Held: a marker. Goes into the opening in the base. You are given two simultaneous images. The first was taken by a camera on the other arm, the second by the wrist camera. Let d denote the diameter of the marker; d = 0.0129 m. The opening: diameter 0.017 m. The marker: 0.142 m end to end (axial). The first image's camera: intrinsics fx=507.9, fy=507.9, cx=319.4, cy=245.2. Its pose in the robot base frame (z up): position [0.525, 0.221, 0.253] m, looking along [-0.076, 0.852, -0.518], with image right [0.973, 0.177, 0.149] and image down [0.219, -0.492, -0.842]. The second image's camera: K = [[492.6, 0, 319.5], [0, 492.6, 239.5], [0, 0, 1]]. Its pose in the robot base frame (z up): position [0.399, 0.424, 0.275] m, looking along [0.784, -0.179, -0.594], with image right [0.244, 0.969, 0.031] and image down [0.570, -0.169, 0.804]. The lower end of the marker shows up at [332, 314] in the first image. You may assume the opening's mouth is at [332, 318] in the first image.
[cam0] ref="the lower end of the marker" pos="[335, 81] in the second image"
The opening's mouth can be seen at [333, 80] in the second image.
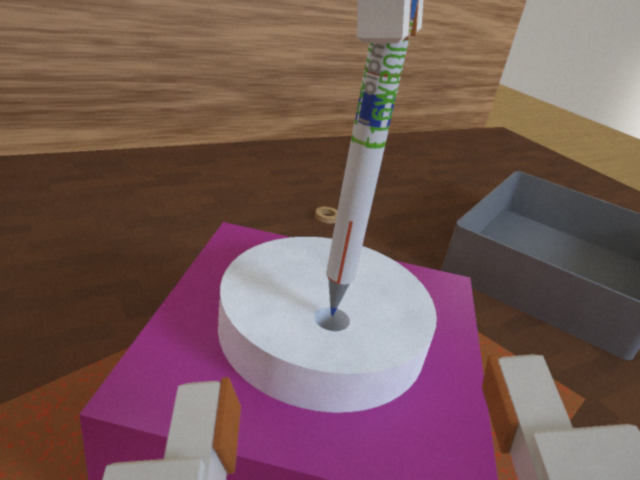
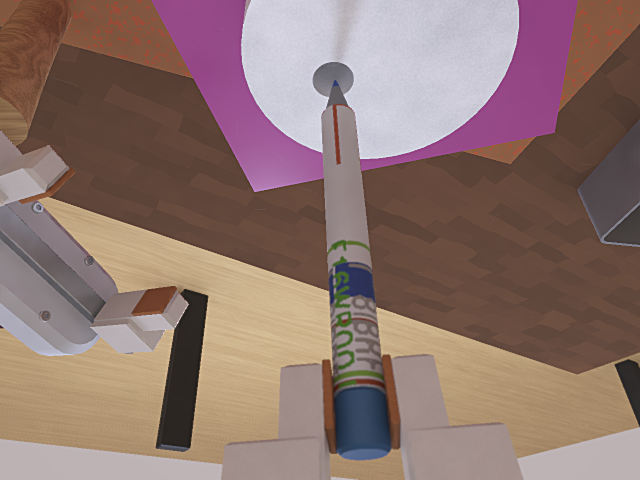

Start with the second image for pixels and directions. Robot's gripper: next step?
It's lined up and straight, so push it straight in.
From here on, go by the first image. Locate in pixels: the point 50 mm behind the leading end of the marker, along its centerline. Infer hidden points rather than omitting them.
[351, 221]
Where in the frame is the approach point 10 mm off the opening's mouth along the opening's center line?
[335, 301]
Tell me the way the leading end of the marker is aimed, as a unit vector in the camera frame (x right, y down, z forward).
[-0.15, 0.84, 0.52]
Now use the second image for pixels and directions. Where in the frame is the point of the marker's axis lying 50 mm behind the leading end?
[342, 170]
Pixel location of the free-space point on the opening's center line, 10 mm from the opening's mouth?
[334, 95]
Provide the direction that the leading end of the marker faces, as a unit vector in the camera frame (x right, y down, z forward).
[-0.03, -0.80, 0.60]
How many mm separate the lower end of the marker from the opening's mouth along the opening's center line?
1.6 mm
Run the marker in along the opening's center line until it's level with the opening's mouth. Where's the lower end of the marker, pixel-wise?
[335, 79]
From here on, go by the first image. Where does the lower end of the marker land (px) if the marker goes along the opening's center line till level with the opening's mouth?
[331, 317]
